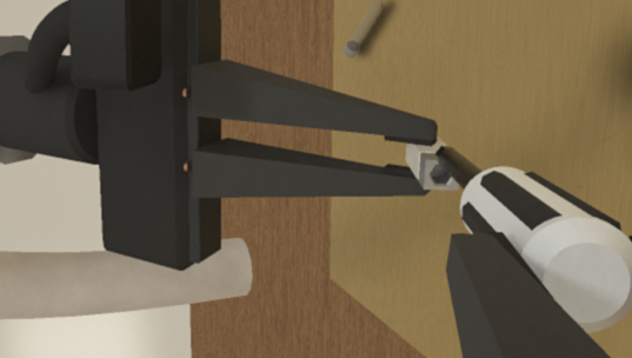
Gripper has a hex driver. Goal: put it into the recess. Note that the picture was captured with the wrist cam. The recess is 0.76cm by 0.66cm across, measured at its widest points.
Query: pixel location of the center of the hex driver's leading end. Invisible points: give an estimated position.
(444, 154)
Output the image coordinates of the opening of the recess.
(442, 175)
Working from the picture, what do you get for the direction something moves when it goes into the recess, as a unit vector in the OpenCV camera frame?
[0.06, -0.23, 0.97]
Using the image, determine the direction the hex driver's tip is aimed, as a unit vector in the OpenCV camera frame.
[0.13, -0.11, 0.99]
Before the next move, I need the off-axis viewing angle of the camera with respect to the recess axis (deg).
21
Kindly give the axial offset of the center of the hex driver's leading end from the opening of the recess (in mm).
0.6
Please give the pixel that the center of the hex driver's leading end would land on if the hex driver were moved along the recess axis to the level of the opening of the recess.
(444, 154)
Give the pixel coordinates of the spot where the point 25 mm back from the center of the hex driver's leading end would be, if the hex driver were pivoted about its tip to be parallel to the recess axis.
(463, 176)
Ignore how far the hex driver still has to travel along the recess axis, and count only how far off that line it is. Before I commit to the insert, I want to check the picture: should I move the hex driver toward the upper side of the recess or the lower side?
Move it toward the lower side in the picture.
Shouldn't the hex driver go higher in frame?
No
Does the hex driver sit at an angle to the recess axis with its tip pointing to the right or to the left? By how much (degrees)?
4 degrees right
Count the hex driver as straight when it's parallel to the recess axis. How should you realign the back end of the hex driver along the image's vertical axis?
Tilt it down
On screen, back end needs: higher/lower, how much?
Lower, 7°
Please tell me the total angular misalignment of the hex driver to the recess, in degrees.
8
